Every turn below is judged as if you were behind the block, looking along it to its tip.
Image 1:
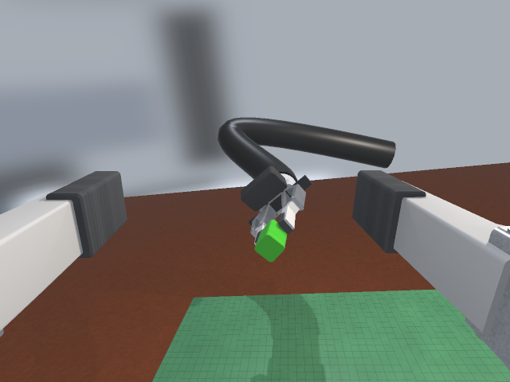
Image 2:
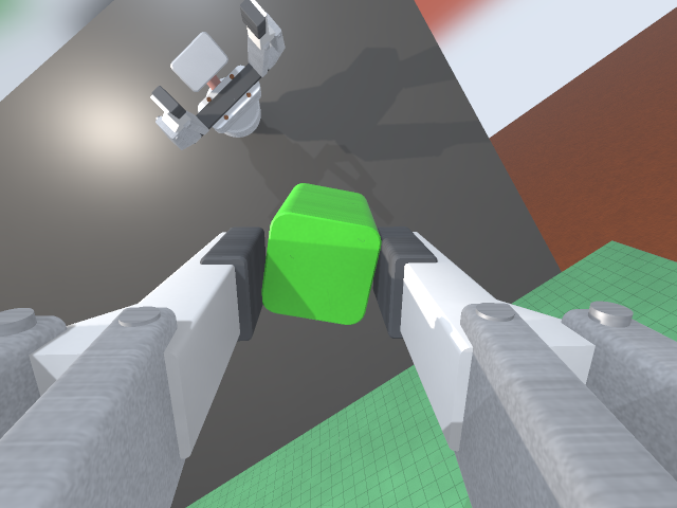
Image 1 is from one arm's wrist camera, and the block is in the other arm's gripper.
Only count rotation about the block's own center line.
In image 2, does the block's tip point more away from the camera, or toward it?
Away
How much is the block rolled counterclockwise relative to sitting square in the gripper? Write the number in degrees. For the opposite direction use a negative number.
-10
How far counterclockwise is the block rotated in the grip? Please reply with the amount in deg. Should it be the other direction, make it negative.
-10
